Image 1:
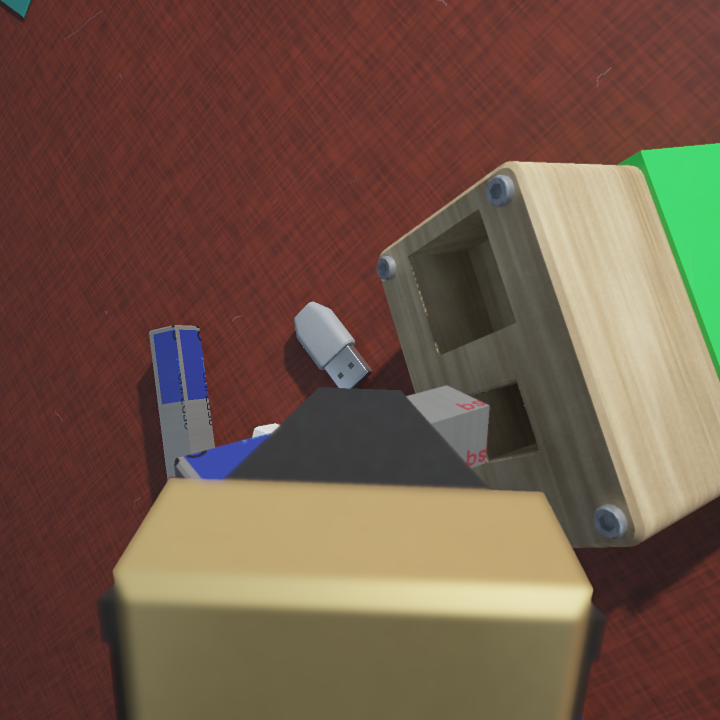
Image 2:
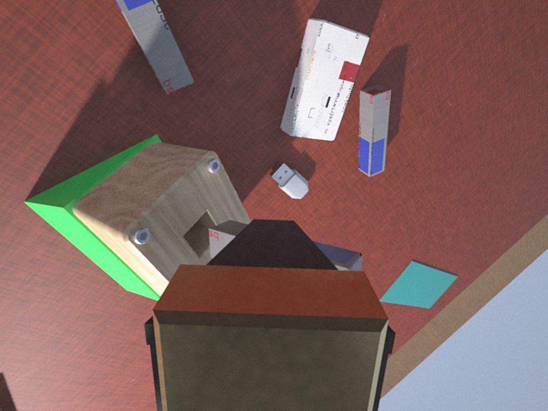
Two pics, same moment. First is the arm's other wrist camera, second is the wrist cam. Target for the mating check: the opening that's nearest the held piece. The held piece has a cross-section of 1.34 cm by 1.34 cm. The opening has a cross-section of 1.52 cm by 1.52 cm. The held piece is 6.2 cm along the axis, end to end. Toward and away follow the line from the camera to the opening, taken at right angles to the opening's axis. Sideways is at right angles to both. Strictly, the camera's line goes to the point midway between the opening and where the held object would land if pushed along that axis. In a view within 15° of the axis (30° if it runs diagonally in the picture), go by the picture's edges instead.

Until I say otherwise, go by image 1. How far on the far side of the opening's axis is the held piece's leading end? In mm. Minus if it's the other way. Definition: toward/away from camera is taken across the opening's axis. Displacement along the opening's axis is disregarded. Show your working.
Image 1: tip at [467, 422], opening at [500, 422]
Image 2: tip at [219, 237], opening at [203, 234]
Let g be the gap along the axis, d the offset away from image 1's camera, and s the offset downward in image 1
s ≈ -2.1 mm
In image 1 it looks 6.7 mm out along the axis: 0.7 g + 0.72 d + 0.01 s = 6.7
In image 2 it looks -1.4 mm across the axis (down is positive): -0.92 d - 0.39 s = -1.4
Solving: g = 7.1 mm, d = 2.4 mm
So: 2.4
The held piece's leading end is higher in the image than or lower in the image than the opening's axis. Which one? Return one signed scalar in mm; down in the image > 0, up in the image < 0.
-2.1
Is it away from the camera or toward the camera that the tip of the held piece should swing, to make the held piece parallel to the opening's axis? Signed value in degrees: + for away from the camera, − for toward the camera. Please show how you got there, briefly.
If it were straight, the held piece would be seen about 47° from end-on
It's seen about 51° from end-on
Its back end leans 51 - 47 = 4° away from the camera, so its tip points toward the camera
So: 4
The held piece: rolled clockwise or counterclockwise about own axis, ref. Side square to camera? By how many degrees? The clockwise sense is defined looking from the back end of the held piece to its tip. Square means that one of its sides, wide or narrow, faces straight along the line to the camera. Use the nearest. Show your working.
Across its tip, its midline runs from [466, 447] to [469, 396]
Square to the camera, that would run from [476, 449] to [458, 396]
So it's rolled about 33° clockwise
So: 33° clockwise
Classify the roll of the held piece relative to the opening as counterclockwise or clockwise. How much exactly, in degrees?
31° clockwise
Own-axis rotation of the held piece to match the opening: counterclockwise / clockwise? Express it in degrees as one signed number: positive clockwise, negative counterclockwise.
-31
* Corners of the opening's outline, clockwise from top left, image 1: [467, 396], [514, 381], [537, 450], [487, 460]
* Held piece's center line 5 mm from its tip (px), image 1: [450, 428]
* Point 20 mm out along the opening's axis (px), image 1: [434, 443]
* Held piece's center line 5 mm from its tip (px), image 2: [228, 240]
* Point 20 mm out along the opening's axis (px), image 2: [235, 247]
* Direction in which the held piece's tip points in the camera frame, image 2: [-0.82, -0.16, 0.55]
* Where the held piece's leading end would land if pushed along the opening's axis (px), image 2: [208, 233]
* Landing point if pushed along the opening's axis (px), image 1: [490, 415]
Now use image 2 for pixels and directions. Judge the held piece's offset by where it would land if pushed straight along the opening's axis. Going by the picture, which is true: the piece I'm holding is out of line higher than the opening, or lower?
higher
